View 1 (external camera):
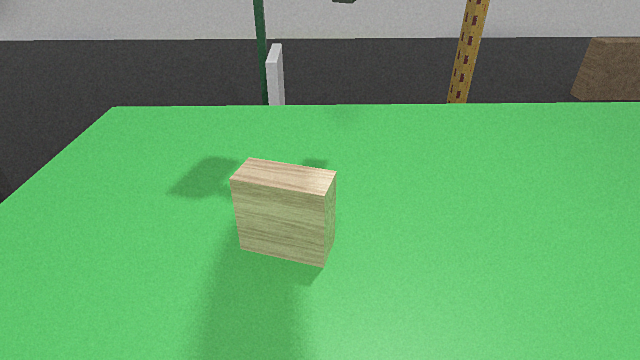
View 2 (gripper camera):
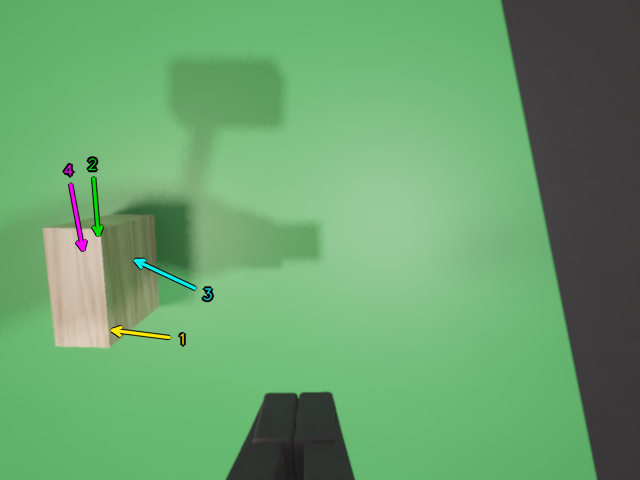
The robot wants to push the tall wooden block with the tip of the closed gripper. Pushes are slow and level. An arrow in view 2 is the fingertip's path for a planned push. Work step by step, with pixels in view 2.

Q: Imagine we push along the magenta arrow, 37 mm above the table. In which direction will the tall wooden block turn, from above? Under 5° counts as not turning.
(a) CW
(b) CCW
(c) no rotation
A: Center of mass: [110, 273]
Path: [70, 184] to [82, 249]
Looking along the push, its line passes 12 mm right of the center of mass.
Pushing on the right turns it counterclockwise.
Answer: b
